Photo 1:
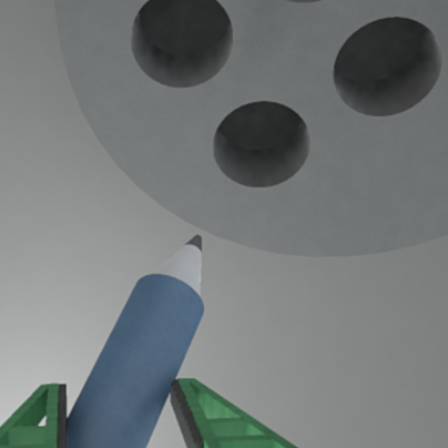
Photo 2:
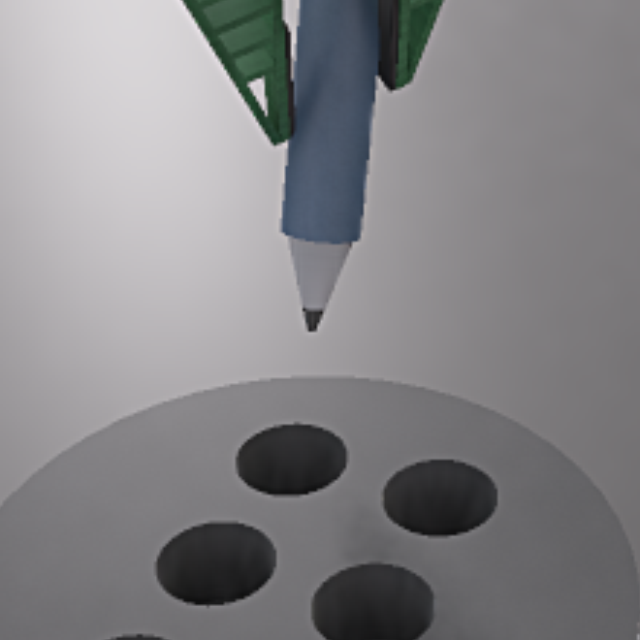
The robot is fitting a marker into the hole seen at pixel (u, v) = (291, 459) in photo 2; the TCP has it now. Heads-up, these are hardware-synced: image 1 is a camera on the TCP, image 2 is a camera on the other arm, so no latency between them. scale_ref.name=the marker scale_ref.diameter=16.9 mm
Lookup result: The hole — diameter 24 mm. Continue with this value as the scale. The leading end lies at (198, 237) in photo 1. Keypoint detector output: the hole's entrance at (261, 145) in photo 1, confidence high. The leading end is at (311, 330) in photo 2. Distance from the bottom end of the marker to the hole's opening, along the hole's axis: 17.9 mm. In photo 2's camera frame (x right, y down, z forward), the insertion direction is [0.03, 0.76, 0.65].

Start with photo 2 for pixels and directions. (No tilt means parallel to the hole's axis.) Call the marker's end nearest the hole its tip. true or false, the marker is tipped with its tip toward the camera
true

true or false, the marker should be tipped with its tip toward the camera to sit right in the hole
false

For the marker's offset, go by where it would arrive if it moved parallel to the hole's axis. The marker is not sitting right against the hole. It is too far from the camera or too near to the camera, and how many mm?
Too far from the camera, by 20.8 mm.

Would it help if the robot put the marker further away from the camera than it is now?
No

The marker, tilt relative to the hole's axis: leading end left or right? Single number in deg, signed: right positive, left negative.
-9.9
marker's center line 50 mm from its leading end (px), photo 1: (122, 399)
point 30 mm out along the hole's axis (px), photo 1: (266, 207)
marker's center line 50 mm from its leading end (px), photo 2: (333, 95)
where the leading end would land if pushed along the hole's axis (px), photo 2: (317, 396)
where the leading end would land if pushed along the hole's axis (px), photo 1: (200, 200)

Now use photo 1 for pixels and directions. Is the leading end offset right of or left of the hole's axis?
left

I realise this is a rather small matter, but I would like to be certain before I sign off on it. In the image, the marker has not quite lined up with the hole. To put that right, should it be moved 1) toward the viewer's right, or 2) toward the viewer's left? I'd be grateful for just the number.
1

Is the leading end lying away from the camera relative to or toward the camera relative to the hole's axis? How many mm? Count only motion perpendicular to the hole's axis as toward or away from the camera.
away, 15.3 mm
